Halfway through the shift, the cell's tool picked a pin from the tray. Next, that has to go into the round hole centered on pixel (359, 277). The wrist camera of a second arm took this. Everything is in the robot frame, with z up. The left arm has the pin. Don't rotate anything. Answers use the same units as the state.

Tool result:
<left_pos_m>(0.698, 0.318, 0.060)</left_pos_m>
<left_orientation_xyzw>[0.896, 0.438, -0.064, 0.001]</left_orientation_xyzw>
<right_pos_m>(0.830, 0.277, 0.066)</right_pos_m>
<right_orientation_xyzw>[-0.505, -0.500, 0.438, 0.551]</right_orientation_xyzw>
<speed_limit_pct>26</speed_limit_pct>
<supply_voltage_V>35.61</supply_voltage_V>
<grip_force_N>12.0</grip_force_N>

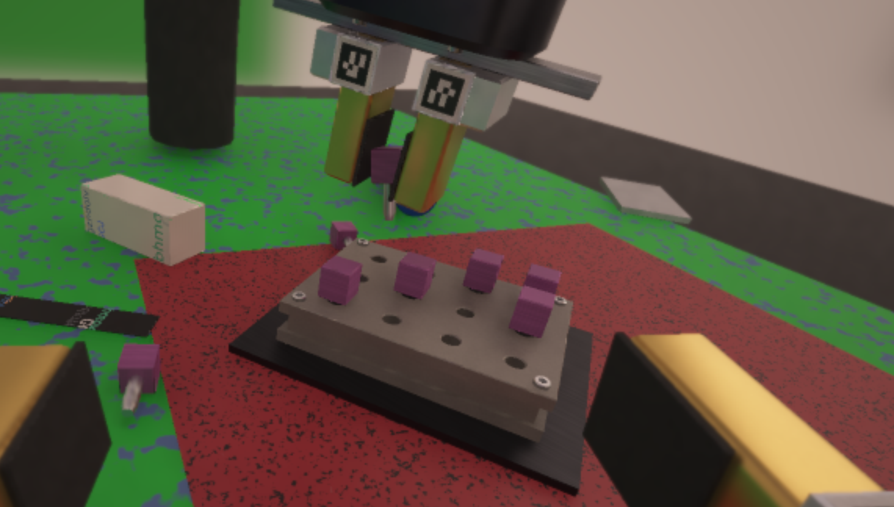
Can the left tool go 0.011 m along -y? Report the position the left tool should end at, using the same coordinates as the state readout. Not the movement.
(0.698, 0.307, 0.060)
